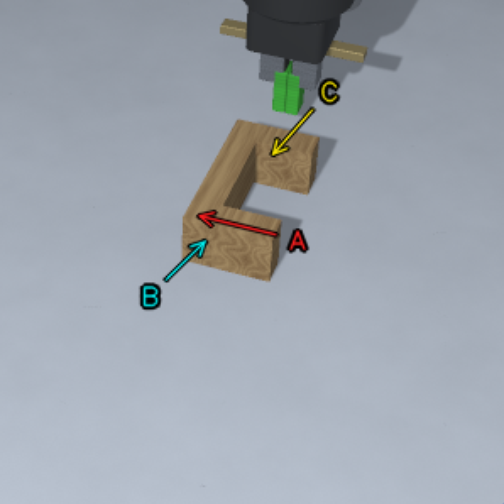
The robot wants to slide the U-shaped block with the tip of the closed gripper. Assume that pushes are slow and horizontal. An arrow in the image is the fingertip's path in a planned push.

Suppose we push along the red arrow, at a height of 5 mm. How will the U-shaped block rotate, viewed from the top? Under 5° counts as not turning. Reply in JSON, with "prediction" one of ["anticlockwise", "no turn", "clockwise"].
{"prediction": "clockwise"}

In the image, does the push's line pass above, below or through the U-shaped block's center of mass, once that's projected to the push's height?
Below it

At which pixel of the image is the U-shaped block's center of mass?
[242, 194]

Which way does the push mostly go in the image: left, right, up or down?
left

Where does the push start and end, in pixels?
From [276, 234] to [199, 216]
